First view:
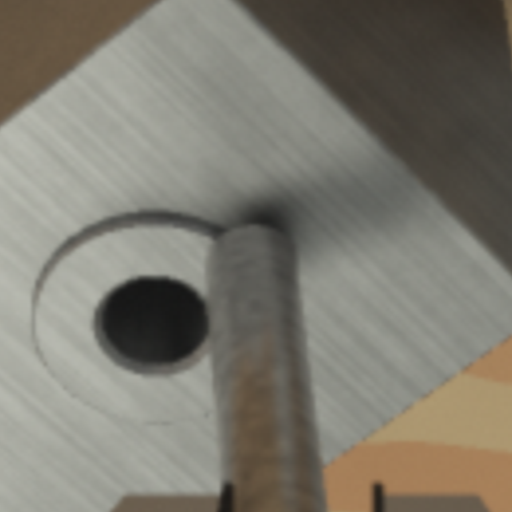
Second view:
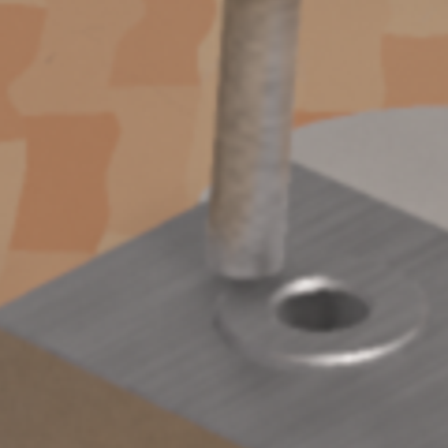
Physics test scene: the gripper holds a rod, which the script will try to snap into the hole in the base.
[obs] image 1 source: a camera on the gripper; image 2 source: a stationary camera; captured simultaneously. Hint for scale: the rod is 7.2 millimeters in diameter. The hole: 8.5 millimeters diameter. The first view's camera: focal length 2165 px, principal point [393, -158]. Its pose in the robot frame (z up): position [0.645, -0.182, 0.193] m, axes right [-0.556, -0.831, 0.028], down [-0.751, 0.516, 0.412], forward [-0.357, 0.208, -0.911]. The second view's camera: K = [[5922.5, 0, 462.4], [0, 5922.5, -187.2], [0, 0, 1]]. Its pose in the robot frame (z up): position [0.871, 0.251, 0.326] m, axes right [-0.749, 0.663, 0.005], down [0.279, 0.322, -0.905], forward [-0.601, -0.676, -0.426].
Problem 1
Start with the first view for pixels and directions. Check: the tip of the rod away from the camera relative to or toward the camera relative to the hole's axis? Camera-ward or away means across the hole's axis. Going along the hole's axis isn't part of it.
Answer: toward

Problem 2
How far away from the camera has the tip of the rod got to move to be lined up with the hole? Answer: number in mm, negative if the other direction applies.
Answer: 7.2

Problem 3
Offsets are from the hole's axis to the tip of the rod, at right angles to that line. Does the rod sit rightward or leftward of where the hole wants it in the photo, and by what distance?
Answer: Rightward, 7.0 mm

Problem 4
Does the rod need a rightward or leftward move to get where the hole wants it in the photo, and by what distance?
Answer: Leftward, 7.0 mm

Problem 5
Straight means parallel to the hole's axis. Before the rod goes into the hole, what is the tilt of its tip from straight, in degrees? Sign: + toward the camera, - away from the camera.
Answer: +4°

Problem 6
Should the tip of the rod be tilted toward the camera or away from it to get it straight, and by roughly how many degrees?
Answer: Away from the camera, 4°

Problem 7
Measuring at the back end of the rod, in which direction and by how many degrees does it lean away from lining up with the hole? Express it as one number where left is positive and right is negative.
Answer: -6°

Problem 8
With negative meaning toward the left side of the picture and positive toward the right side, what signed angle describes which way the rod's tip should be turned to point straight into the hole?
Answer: +6°
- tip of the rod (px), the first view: [250, 261]
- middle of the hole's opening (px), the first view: [155, 326]
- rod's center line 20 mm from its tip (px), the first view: [269, 450]
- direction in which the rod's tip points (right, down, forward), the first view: [-0.12, -0.49, 0.87]
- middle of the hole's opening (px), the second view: [321, 305]
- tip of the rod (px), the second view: [243, 262]
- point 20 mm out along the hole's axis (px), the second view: [320, 112]
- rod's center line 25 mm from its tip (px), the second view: [261, 12]
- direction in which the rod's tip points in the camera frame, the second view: [-0.08, 0.94, 0.33]
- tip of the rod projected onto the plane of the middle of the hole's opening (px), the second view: [243, 268]
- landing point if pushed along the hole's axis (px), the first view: [251, 257]

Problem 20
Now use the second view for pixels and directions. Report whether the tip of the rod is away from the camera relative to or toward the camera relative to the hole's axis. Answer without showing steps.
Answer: away
